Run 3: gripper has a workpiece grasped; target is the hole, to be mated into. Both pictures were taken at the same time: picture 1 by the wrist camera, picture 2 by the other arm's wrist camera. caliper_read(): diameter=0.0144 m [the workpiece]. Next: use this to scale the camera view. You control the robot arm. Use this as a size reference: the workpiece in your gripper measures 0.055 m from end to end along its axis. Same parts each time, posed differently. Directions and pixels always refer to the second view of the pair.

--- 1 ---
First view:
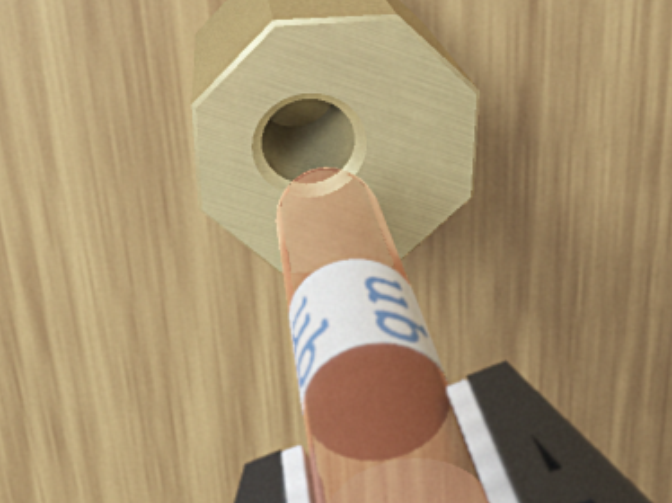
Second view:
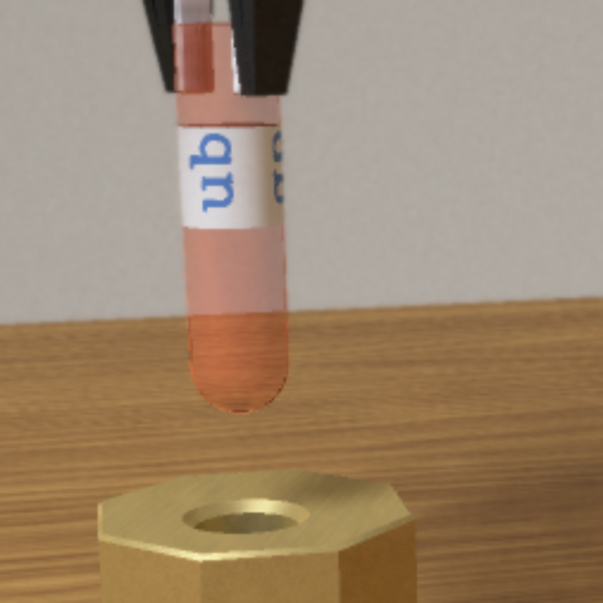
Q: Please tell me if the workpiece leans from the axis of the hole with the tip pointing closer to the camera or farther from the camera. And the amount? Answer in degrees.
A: 0°

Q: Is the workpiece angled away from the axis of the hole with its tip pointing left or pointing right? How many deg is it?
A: 0°
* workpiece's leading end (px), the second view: (241, 411)
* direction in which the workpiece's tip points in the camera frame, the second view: [0.01, 0.96, 0.26]

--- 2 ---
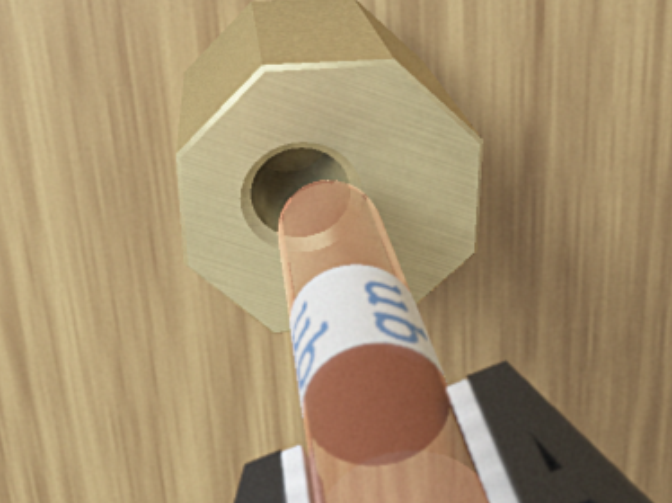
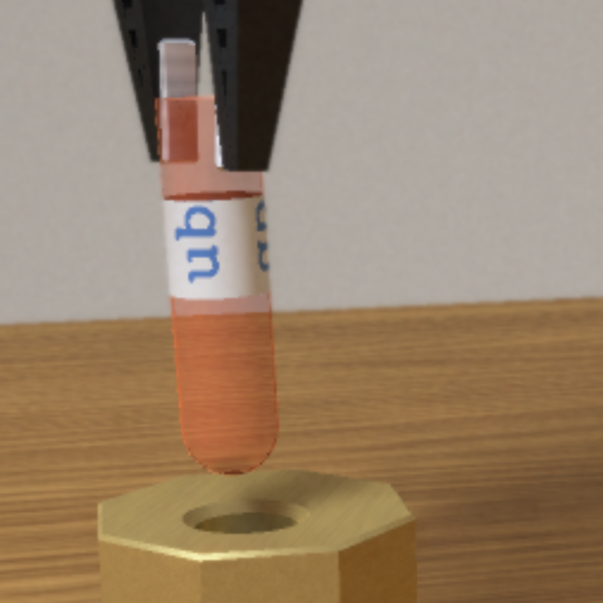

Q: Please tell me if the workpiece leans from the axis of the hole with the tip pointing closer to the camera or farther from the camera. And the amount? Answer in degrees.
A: 0°

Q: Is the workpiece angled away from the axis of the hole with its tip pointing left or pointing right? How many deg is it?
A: 2° right
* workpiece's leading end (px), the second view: (233, 473)
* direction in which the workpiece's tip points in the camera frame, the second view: [0.03, 0.96, 0.27]
